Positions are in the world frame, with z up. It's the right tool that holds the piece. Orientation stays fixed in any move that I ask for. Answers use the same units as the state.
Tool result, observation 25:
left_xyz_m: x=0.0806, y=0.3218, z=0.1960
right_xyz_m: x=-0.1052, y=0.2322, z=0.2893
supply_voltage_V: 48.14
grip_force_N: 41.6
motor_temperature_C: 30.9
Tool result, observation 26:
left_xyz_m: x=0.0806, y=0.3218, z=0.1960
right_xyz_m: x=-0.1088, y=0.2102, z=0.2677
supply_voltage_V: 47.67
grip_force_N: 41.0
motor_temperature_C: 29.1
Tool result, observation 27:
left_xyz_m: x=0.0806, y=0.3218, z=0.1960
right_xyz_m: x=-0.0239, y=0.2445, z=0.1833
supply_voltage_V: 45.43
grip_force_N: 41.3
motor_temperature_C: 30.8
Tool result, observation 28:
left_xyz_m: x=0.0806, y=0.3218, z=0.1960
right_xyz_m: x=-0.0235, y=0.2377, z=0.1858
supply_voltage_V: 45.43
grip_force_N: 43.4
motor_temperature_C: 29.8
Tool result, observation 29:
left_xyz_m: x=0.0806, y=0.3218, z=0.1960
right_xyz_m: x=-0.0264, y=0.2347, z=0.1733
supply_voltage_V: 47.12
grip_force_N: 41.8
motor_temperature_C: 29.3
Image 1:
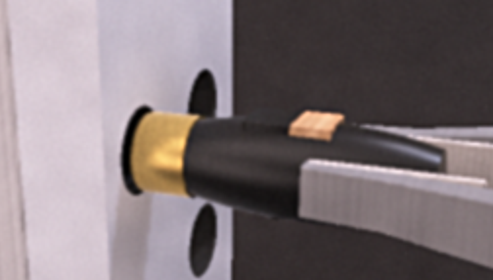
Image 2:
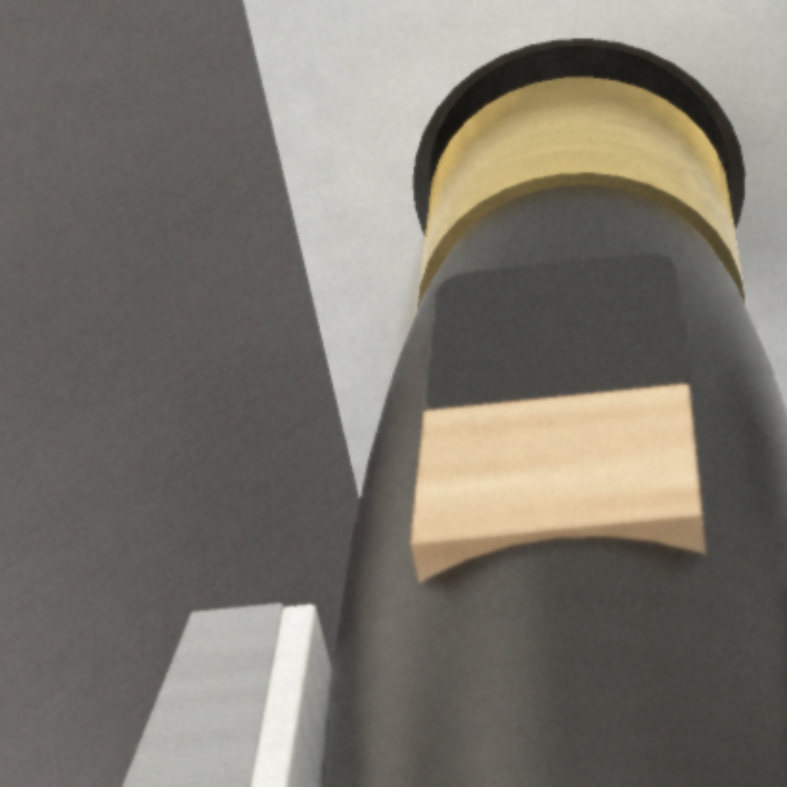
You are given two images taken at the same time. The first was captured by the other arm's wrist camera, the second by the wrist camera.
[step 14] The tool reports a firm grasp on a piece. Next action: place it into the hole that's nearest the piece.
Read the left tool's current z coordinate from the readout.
0.1960

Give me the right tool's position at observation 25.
x=-0.1052, y=0.2322, z=0.2893

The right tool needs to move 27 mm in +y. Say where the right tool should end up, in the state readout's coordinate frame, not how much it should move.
x=-0.0264, y=0.2617, z=0.1733
